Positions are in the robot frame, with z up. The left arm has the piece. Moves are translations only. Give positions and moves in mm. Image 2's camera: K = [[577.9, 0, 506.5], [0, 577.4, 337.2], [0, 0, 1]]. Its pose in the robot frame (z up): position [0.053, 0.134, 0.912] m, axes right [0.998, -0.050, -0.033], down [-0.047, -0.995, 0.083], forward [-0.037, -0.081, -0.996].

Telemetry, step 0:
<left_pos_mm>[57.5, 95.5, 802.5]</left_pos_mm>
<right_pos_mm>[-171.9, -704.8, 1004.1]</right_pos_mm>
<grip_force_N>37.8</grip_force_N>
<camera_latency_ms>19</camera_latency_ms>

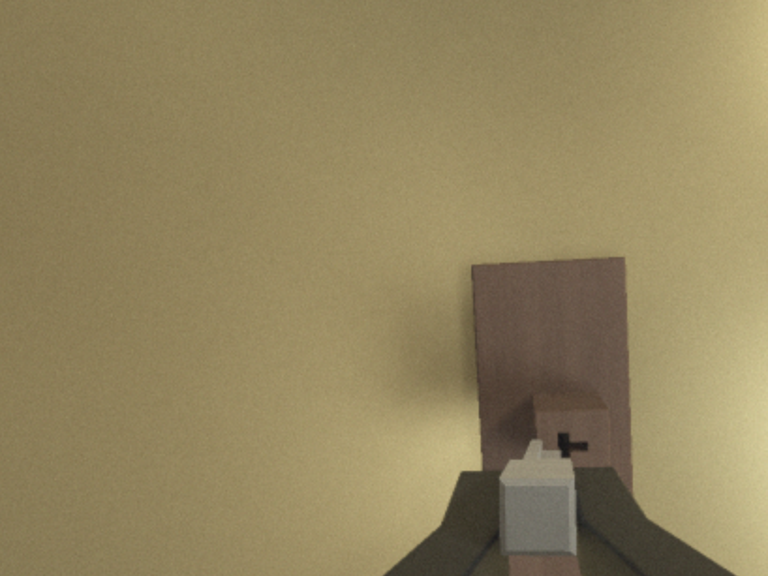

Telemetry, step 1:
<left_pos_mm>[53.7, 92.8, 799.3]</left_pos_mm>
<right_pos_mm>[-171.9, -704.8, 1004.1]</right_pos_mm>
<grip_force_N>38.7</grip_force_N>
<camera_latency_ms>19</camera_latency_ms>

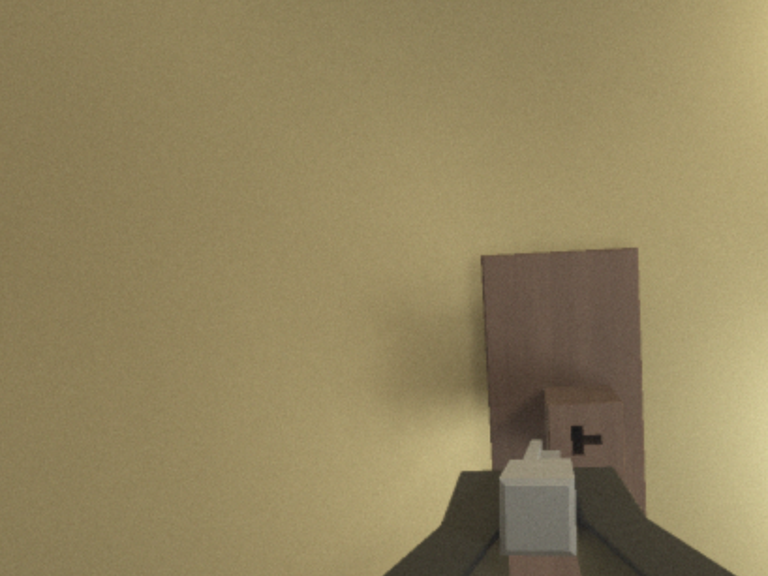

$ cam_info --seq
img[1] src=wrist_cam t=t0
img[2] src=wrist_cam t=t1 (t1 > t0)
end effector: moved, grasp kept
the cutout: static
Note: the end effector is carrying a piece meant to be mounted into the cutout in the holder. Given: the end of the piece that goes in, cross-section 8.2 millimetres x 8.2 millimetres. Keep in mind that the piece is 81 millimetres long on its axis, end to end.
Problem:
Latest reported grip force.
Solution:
38.7 N

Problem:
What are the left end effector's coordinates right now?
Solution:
[53.7, 92.8, 799.3]
